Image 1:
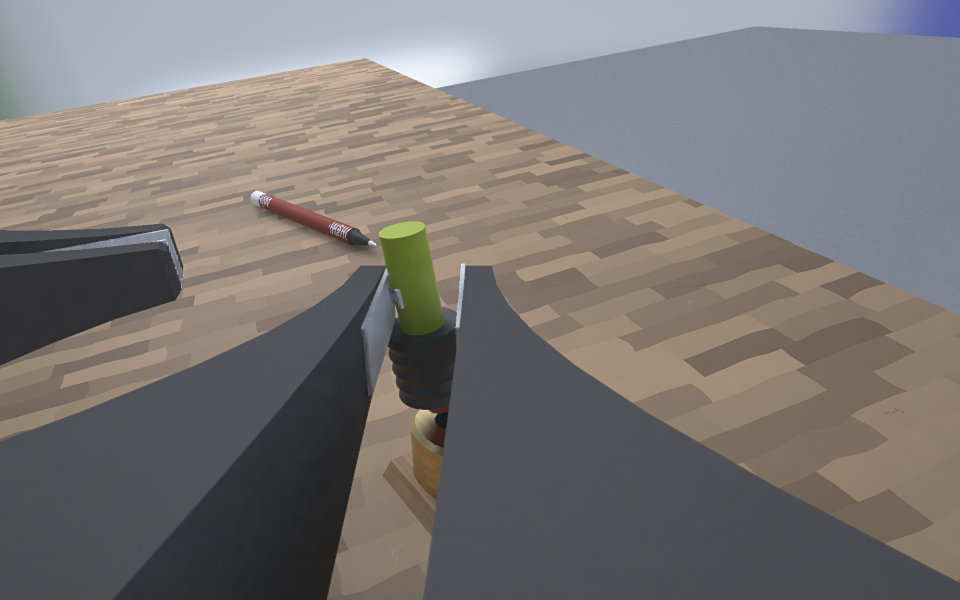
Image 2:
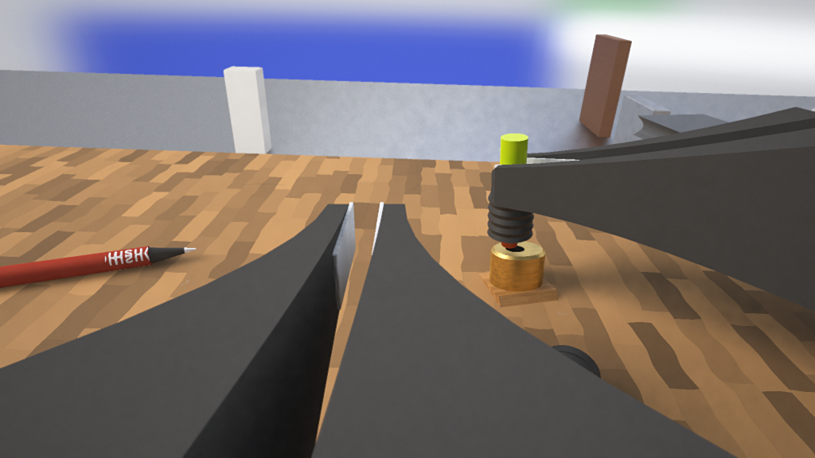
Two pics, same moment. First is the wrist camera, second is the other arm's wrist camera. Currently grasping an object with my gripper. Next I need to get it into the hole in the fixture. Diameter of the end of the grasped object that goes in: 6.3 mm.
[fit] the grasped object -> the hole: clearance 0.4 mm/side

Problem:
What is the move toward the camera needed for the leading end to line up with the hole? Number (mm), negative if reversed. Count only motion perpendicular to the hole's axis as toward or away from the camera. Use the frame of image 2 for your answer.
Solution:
-2

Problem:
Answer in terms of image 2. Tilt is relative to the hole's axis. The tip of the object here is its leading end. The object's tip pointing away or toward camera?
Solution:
away

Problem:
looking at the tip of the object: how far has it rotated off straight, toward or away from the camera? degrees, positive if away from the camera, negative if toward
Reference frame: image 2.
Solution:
+9°
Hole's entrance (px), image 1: (450, 419)
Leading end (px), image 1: (441, 405)
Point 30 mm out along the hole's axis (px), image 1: (447, 299)
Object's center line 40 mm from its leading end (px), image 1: (404, 242)
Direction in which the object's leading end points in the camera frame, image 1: [0.15, 0.89, 0.43]
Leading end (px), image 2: (509, 244)
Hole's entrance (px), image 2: (515, 248)
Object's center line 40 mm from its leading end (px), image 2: (514, 144)
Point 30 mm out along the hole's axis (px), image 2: (520, 173)
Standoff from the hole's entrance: 2 mm
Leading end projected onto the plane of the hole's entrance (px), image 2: (508, 250)
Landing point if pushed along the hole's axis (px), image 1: (441, 413)
